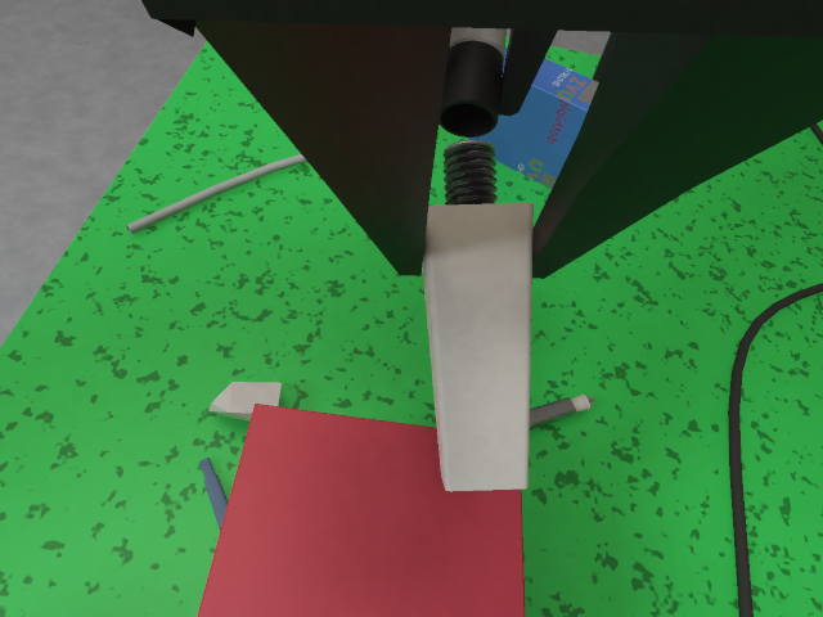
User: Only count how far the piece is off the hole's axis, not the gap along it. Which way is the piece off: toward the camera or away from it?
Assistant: Toward the camera, 5.4 mm.
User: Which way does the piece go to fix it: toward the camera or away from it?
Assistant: Away from the camera, 5.4 mm.
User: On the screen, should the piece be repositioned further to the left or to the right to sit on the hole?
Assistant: It should be repositioned further to the left.
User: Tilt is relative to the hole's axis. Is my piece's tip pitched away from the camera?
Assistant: No.
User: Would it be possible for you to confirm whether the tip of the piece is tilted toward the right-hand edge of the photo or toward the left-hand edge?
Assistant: It is tilted toward the left-hand edge.
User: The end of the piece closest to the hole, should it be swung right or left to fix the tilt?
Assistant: It should be swung right.
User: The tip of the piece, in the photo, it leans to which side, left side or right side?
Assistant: left
